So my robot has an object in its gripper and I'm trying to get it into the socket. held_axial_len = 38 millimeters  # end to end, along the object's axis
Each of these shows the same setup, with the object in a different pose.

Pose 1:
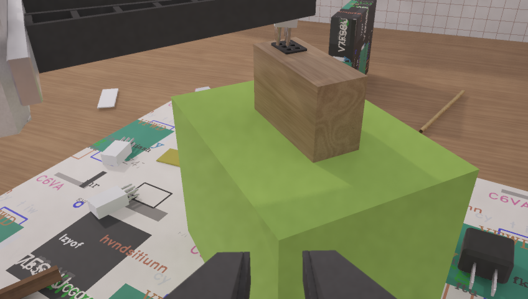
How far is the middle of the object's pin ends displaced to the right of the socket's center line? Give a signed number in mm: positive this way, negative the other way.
-3.8
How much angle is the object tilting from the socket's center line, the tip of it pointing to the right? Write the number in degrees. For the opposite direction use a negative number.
-5
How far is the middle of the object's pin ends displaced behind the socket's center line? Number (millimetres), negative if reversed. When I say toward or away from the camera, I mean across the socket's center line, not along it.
-2.1
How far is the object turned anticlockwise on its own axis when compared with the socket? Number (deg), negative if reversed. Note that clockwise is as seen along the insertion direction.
-21
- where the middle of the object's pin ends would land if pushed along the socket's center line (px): [281, 47]

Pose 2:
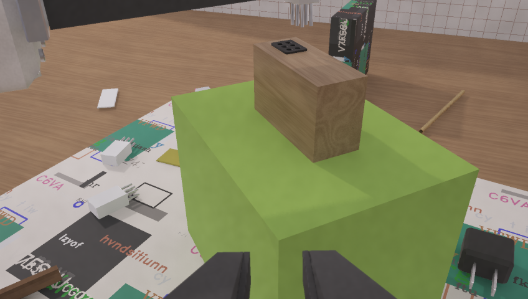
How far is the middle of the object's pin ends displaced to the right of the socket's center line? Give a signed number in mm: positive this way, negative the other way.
6.4
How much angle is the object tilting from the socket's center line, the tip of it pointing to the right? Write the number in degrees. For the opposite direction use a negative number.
3
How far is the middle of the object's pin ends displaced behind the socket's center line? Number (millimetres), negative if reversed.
-4.6
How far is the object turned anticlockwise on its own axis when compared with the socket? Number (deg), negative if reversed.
-2
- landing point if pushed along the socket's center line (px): [300, 48]
